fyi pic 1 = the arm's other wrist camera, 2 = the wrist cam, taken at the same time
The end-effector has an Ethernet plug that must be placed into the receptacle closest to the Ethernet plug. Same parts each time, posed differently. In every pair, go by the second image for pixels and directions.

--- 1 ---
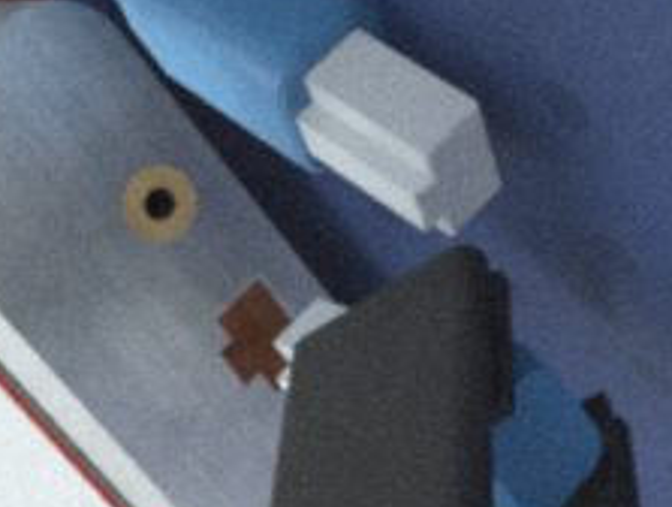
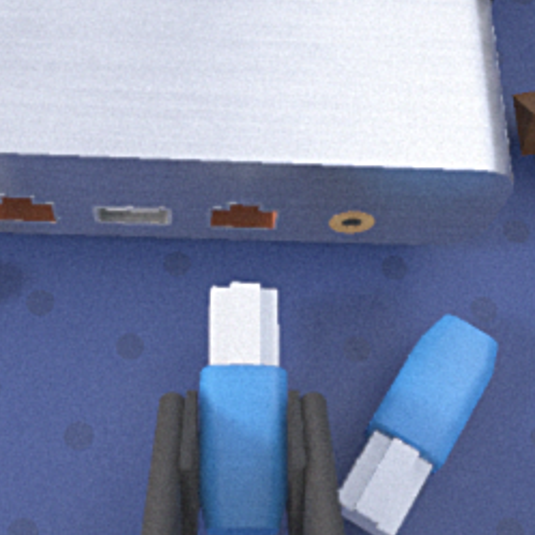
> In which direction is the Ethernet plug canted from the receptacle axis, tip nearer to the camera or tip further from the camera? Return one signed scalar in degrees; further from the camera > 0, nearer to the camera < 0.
0
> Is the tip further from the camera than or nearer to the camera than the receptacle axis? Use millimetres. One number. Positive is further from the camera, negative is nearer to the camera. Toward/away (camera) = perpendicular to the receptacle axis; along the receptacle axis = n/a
0.0
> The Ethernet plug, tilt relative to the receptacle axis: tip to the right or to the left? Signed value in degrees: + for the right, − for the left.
0
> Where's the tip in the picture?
(243, 294)

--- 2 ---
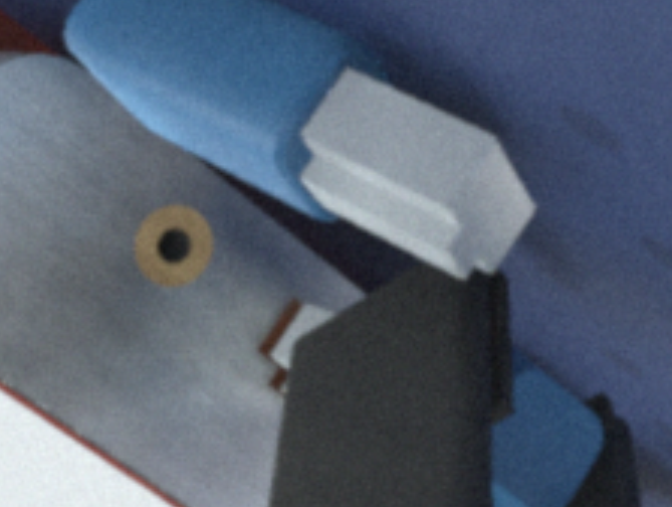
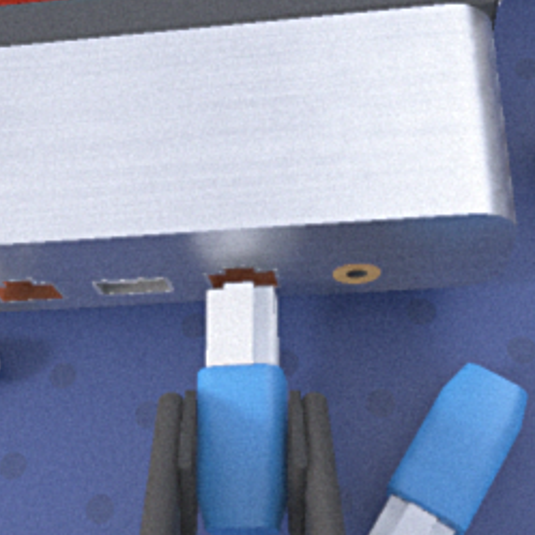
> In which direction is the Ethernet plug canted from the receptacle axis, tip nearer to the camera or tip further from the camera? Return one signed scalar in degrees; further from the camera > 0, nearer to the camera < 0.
0
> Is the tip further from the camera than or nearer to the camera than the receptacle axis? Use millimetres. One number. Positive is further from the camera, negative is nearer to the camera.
0.0
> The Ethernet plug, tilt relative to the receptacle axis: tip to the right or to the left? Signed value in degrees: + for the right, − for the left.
0
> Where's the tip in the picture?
(242, 294)

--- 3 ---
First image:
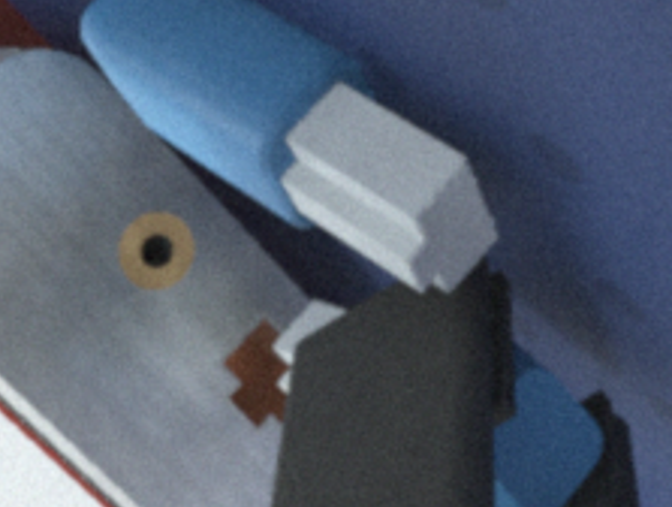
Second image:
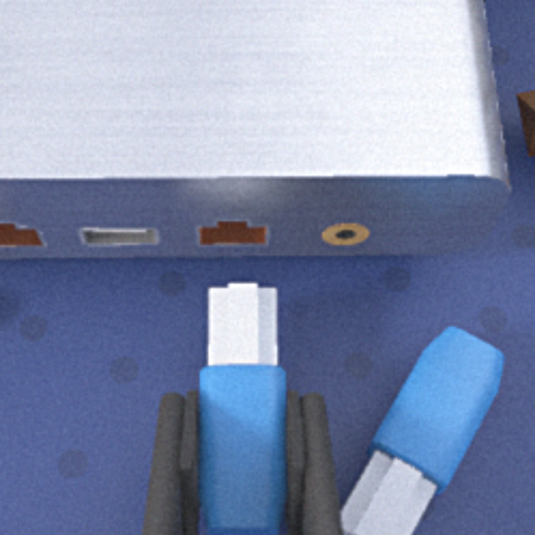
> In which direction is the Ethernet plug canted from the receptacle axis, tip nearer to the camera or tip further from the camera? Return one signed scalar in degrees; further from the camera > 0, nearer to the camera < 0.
-1
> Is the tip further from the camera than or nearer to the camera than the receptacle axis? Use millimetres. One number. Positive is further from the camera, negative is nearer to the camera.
3.4
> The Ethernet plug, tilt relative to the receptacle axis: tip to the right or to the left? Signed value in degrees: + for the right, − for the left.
1
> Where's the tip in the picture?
(242, 294)

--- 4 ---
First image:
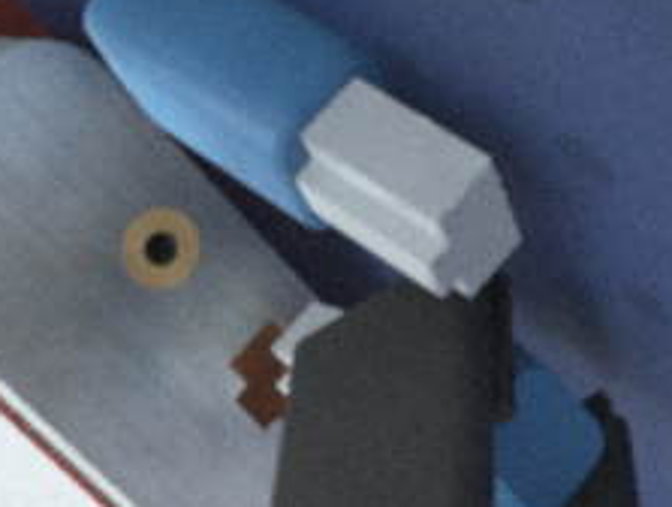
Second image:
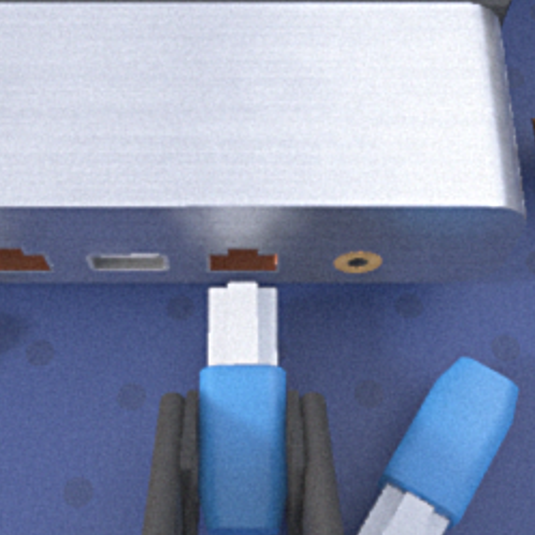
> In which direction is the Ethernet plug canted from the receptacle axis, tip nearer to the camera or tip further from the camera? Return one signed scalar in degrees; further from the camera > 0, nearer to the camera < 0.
-1
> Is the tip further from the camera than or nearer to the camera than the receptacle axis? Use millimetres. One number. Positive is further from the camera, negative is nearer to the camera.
3.6
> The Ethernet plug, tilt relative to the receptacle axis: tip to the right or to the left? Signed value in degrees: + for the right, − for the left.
0
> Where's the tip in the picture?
(242, 294)

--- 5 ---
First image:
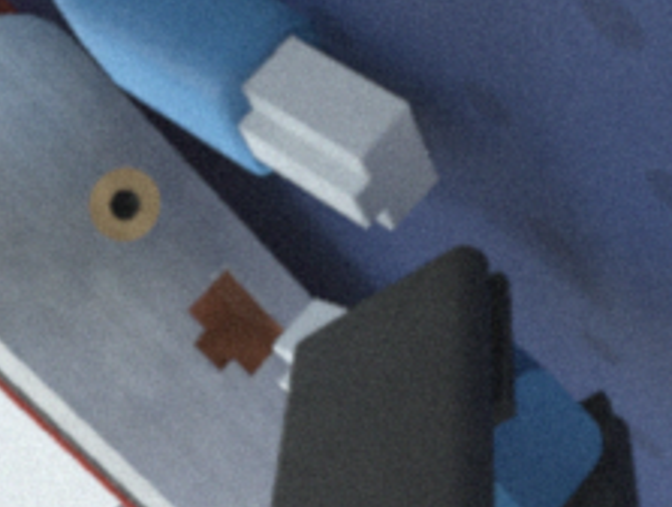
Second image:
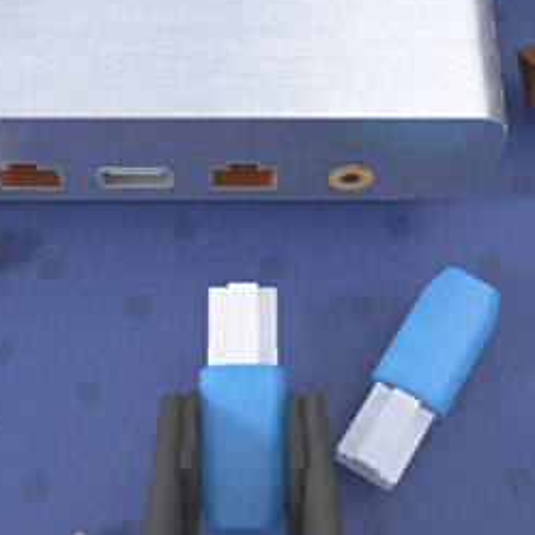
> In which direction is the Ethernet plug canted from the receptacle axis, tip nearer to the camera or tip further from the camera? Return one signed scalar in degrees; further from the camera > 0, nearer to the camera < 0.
0
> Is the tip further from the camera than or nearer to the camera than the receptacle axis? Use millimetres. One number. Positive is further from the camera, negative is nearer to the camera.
0.0
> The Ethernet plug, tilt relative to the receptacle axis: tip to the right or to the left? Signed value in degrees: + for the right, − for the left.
0
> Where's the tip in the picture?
(242, 295)

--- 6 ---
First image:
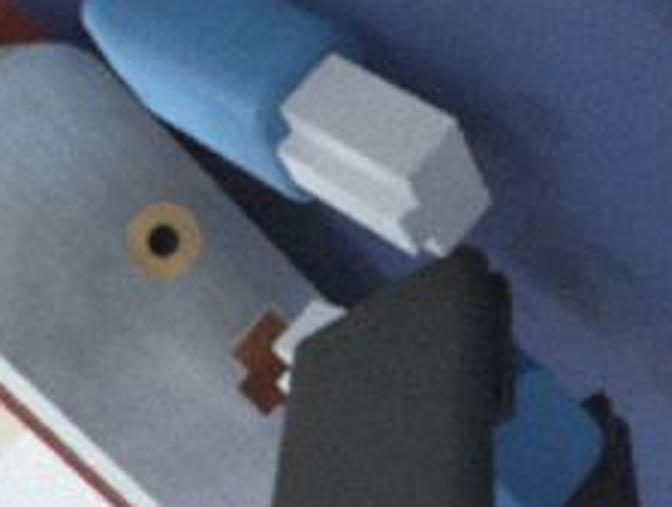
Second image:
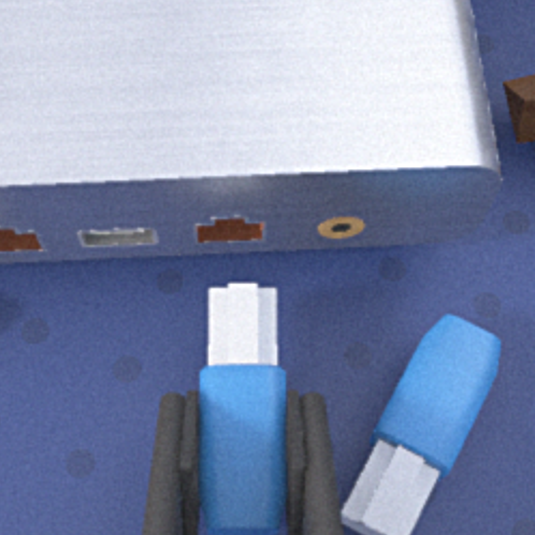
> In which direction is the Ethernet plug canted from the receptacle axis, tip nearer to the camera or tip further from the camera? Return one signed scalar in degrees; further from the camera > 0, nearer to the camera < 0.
0
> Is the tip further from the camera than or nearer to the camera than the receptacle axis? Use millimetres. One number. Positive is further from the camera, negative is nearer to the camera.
1.7
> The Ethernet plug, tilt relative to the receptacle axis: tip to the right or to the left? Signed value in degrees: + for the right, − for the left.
3
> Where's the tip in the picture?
(242, 294)
